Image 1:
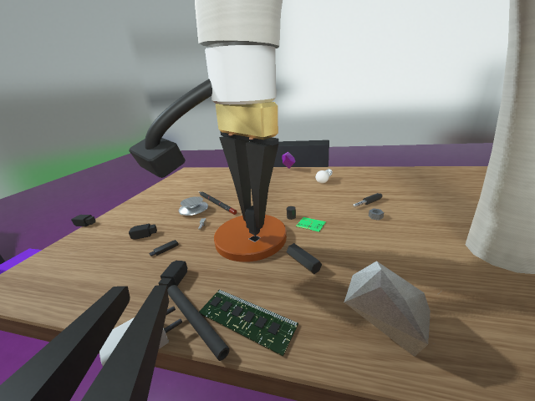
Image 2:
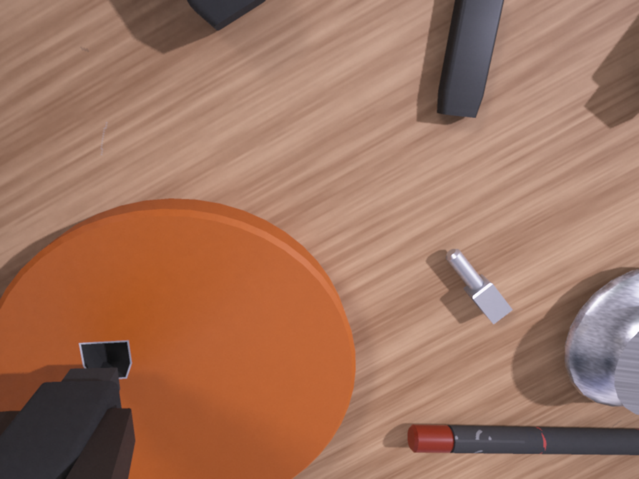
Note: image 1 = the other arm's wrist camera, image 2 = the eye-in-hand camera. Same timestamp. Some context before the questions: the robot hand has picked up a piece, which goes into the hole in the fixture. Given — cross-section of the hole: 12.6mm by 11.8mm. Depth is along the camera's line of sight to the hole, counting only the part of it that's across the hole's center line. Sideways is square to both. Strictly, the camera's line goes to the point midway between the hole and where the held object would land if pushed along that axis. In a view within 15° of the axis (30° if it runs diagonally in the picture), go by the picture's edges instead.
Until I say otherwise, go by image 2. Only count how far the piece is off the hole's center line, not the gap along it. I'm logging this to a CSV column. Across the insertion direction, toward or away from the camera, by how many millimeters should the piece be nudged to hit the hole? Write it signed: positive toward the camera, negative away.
1.4

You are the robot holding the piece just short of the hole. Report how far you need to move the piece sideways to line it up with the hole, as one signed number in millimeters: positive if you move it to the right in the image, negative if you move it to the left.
-0.7 mm
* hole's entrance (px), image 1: [254, 238]
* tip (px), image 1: [255, 232]
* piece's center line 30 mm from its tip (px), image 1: [253, 214]
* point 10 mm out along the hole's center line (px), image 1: [254, 232]
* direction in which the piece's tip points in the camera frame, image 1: [0.04, 0.88, 0.46]
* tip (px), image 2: [97, 385]
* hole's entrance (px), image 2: [107, 360]
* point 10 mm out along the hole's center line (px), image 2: [95, 382]
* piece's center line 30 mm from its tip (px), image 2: [42, 474]
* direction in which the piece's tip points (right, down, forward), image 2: [-0.07, -0.33, 0.94]
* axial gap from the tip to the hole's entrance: 9.2 mm
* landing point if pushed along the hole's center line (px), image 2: [107, 365]
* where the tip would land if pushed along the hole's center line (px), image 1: [255, 237]

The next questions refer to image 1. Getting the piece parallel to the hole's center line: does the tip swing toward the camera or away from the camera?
toward

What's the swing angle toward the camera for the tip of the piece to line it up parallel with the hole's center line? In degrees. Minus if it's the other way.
2
